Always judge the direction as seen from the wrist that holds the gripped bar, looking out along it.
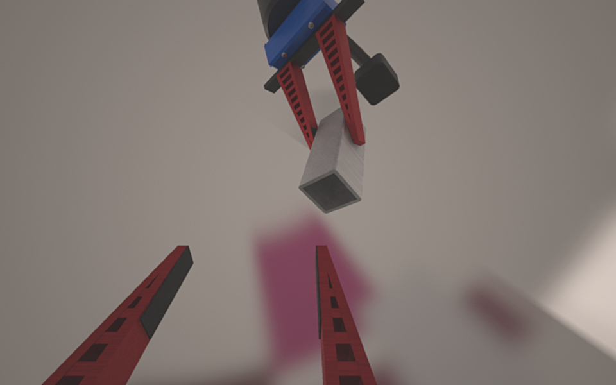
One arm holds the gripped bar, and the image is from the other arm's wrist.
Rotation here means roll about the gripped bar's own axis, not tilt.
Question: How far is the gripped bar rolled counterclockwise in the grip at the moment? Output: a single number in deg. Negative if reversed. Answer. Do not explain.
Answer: 3.8
